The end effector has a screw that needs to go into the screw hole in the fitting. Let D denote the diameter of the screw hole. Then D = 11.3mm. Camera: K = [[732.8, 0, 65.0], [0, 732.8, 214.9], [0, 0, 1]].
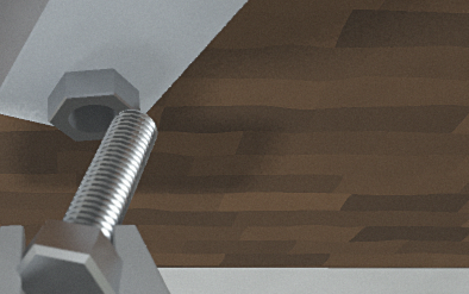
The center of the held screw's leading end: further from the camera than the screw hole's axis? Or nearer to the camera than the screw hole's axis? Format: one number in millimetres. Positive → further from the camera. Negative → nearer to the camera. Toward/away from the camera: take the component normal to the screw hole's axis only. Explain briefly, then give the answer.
Leading end at (134, 128), screw hole at (93, 119)
Gap along the axis ≈ 8.4 mm
Pushed straight in, it lands at (133, 95)
Its miss has a component of 21.6 px nearer to the camera
Scale that way ≈ 2.63 px/mm
Offset = 21.6 / 2.63 = 8.2 mm
Final answer: -8.2

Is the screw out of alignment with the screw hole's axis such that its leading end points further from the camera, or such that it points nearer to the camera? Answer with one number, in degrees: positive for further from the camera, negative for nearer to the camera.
25

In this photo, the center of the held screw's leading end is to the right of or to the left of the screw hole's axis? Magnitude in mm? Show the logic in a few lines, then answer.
Leading end at (134, 128), screw hole at (93, 119)
Gap along the axis ≈ 8.4 mm
Pushed straight in, it lands at (133, 95)
Its miss has a component of 40.2 px to the right
Scale that way ≈ 4.58 px/mm
Offset = 40.2 / 4.58 = 8.8 mm
Final answer: 8.8 mm right

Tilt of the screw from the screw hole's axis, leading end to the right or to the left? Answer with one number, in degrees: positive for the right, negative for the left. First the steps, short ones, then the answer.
Leading end at (134, 128)
30 mm back along its center line: (94, 217)
If it were straight, that would be at (141, 261)
The difference has a component of 45.6 px to the left
At about 5.44 px/mm, that's 45.6 / 5.44 = 8.4 mm
Its back end leans asin(8.4 / 30) = 16° that way, so its leading end points to the right
Final answer: 16
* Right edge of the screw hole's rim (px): (118, 117)
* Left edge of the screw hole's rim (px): (68, 120)
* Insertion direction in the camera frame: [0.00, -0.89, 0.45]
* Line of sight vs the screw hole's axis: 56°
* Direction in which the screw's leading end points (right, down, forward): [0.31, -0.61, 0.73]
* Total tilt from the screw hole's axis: 29°
